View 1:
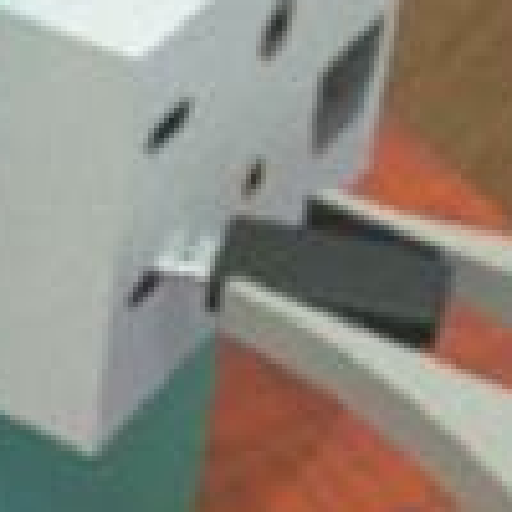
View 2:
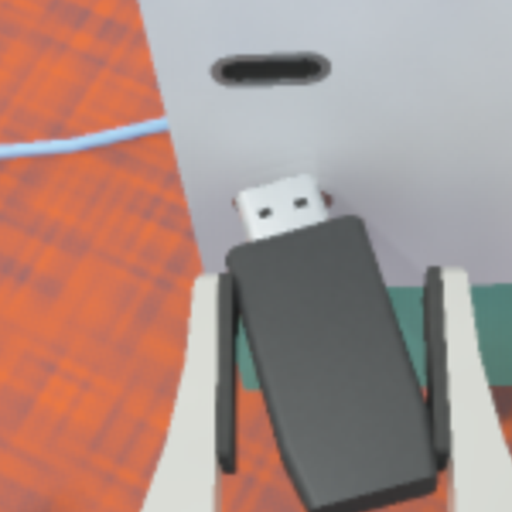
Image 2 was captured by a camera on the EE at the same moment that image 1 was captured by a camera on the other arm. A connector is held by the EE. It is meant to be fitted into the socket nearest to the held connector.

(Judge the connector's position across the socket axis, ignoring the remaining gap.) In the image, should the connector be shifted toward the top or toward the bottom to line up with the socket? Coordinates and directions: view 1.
Toward the bottom
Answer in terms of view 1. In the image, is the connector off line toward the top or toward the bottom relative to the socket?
Toward the top
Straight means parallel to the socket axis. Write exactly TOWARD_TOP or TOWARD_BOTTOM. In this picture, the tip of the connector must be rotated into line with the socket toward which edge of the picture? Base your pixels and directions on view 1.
TOWARD_TOP
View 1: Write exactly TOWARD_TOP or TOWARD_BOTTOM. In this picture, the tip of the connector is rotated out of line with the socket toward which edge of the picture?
TOWARD_BOTTOM
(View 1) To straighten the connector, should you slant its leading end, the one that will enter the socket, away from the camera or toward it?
away
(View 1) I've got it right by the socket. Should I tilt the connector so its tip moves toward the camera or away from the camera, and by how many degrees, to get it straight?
Tip away from the camera, 10°
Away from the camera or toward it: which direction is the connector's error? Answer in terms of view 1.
Toward the camera.
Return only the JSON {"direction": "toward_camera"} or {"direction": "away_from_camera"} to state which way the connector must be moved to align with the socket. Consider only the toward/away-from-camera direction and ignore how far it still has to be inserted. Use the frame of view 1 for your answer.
{"direction": "away_from_camera"}
